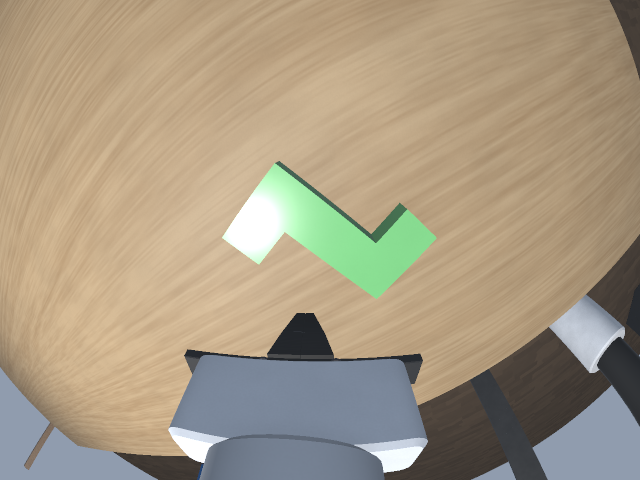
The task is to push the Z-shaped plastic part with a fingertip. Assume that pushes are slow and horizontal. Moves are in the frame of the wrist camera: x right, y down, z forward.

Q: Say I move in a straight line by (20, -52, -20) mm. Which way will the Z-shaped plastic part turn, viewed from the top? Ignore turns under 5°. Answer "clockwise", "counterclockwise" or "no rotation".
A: counterclockwise
